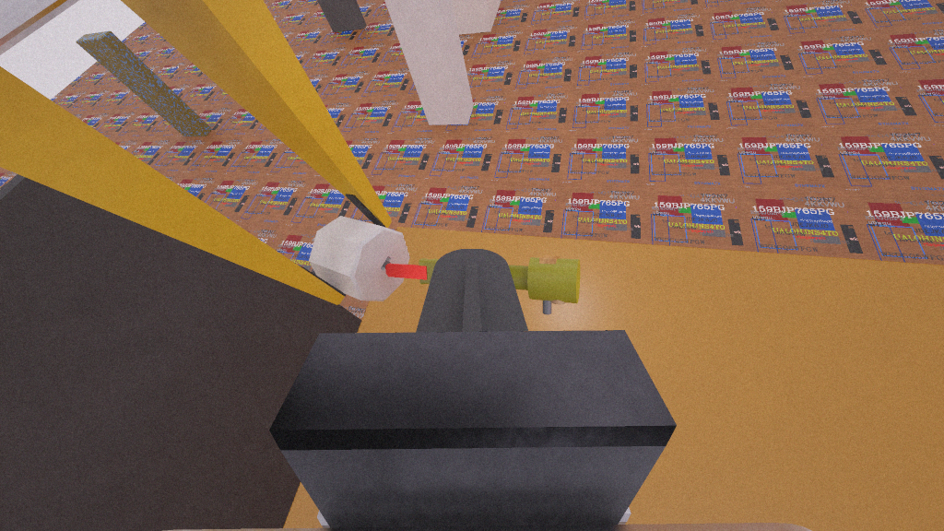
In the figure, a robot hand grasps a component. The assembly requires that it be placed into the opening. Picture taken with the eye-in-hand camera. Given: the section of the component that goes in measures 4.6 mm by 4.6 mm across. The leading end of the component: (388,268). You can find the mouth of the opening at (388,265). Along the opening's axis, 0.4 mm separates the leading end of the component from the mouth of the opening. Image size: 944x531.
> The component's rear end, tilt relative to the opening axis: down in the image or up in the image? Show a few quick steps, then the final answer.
Tip at (388,268)
50 mm back along its center line: (524,277)
If it were straight, that would be at (515,311)
The difference has a component of 34.7 px up in the image
At about 3.45 px/mm, that's 34.7 / 3.45 = 10.1 mm
Its rear end leans asin(10.1 / 50) = 12° that way, so its tip points down in the image
So: Up

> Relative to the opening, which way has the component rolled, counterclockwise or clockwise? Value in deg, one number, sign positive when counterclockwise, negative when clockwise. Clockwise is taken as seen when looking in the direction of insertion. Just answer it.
40

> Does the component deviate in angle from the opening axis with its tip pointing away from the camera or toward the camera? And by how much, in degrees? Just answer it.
1° toward
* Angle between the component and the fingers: 67°
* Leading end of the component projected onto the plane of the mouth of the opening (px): (387,268)
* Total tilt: 12°
